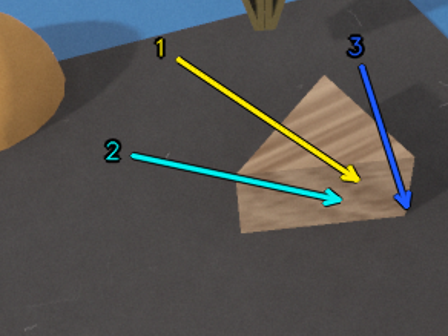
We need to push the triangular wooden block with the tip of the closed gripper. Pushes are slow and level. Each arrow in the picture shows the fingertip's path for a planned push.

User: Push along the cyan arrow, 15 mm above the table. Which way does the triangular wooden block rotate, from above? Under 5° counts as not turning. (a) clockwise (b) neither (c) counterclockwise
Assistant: c
